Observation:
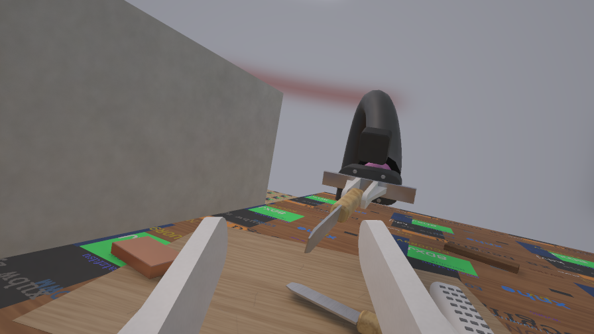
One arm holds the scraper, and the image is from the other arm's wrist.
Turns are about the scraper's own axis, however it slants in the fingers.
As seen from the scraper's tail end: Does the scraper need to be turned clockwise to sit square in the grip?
yes
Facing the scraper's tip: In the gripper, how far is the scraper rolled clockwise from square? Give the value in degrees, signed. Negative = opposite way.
+8
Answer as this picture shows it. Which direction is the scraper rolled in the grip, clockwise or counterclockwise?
clockwise
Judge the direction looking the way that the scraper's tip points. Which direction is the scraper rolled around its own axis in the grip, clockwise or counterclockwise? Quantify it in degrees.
counterclockwise, 8°
